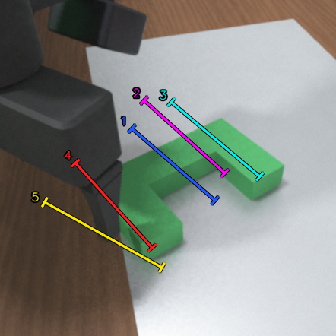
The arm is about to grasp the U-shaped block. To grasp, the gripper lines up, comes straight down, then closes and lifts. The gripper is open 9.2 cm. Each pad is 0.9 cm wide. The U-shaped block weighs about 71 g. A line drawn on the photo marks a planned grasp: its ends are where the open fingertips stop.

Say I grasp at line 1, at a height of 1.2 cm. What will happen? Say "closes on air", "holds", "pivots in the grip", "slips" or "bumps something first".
holds
